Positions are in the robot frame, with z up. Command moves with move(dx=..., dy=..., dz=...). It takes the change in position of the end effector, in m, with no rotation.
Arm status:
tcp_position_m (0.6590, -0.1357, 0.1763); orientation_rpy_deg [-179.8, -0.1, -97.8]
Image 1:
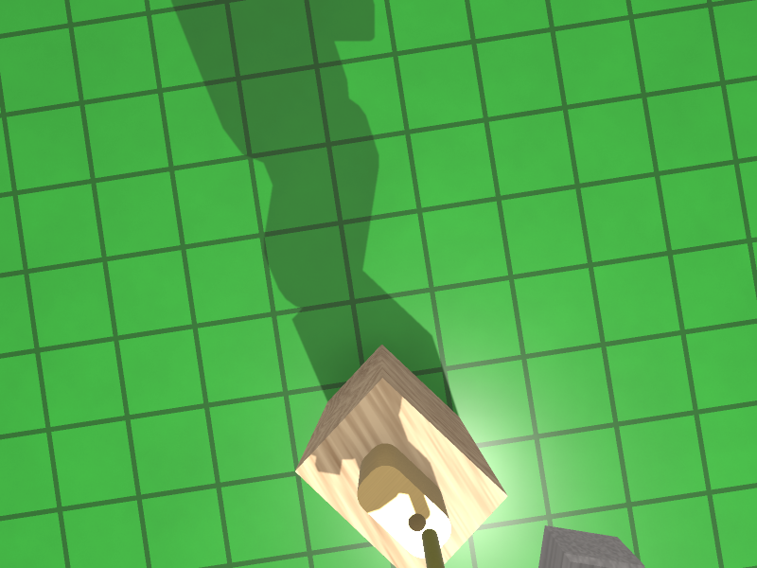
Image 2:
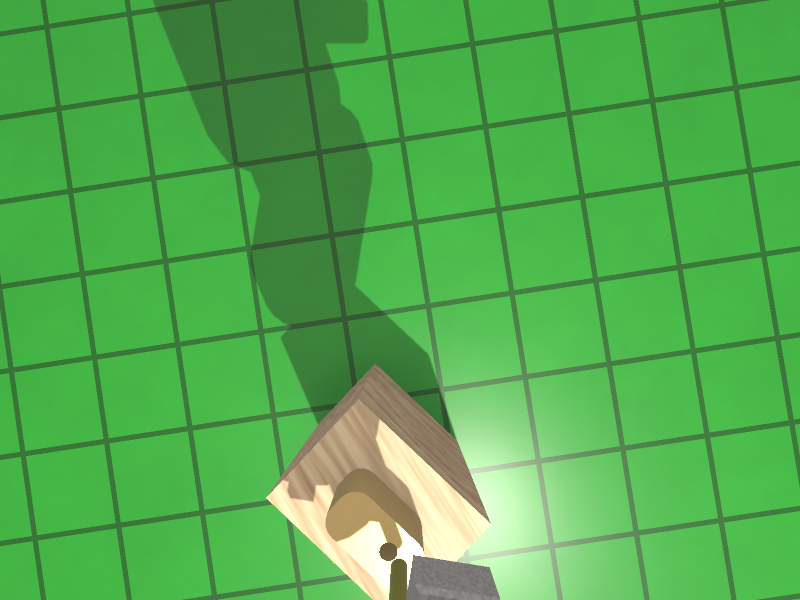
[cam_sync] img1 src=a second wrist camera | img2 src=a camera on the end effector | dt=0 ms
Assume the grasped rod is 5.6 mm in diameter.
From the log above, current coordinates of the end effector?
(0.6590, -0.1357, 0.1763)
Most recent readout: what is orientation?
[-179.8, -0.1, -97.8]
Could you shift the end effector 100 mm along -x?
move(dx=-0.1000, dy=0.0000, dz=0.0000)
